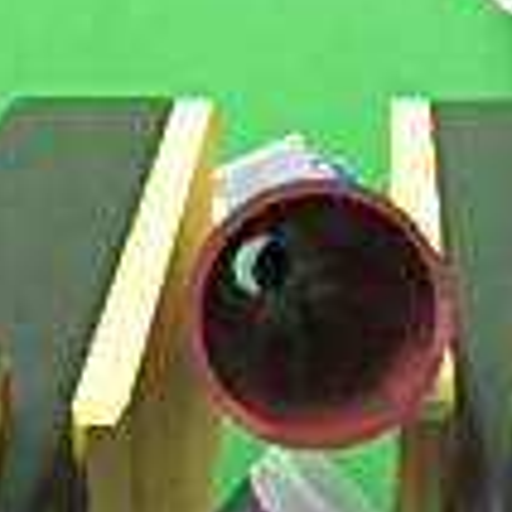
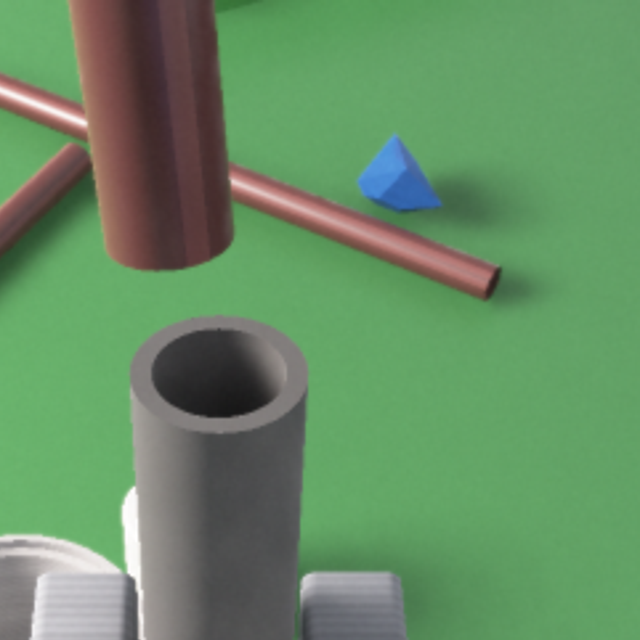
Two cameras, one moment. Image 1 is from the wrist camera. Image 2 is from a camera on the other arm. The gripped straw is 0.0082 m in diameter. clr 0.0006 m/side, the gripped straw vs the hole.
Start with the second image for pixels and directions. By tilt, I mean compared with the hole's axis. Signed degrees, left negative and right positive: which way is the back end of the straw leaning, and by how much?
-4.8°
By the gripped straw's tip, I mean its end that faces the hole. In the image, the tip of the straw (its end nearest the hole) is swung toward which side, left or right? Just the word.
right
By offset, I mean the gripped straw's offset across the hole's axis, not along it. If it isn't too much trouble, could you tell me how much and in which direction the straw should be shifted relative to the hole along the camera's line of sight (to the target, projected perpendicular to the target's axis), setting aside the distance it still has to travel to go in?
1.2 mm away from the camera
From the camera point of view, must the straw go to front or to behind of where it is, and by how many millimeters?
To behind, 1.2 mm
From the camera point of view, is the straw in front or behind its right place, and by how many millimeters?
In front, 1.2 mm
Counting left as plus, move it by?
-3.1 mm
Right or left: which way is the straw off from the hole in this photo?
It's off to the left.
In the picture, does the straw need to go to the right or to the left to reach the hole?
It needs to go to the right.
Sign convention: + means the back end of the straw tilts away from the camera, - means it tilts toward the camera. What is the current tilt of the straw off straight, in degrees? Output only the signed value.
+7.3
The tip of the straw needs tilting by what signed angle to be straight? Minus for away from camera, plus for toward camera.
-7.3°
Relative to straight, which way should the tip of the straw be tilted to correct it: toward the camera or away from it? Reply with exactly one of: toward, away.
away
